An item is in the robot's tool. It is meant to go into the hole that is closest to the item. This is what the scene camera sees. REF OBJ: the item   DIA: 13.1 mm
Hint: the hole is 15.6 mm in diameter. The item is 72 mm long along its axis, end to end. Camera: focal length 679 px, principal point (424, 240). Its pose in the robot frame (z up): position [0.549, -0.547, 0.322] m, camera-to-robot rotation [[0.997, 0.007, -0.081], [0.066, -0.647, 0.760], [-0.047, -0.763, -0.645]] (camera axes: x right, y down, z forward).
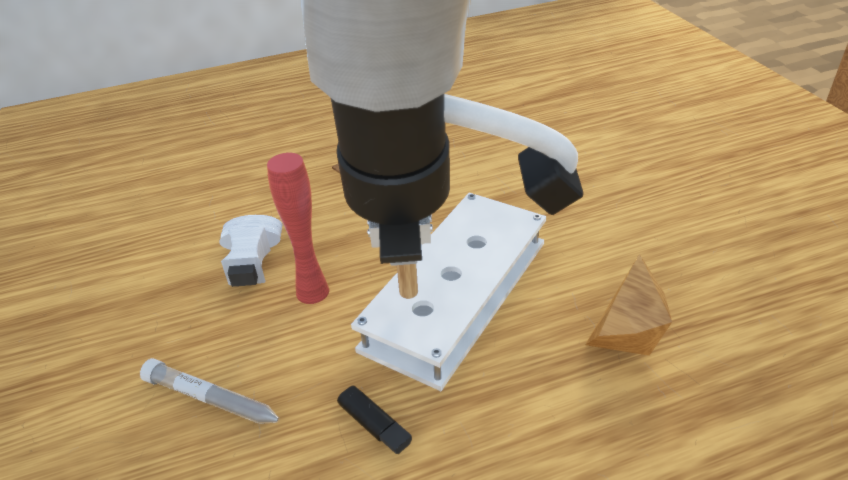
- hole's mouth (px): (422, 308)
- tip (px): (408, 291)
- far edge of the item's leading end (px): (408, 283)
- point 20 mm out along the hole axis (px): (421, 287)
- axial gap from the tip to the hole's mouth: 14.3 mm
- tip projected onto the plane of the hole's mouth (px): (409, 306)
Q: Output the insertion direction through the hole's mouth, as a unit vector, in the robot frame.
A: [0.00, 0.00, -1.00]
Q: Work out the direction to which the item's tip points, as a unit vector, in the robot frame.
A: [-0.02, 0.13, -0.99]
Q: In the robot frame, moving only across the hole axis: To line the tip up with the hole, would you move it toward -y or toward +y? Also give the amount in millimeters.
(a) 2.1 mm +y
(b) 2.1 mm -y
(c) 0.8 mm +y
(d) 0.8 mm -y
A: b
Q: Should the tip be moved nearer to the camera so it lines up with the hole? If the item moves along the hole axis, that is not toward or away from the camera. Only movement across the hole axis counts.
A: yes
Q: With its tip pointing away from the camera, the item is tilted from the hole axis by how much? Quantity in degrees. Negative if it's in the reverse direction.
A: 7
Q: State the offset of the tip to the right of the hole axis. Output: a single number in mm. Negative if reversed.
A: -8.9
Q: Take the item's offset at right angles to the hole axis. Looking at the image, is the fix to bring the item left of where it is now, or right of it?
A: The fix is to bring it right.
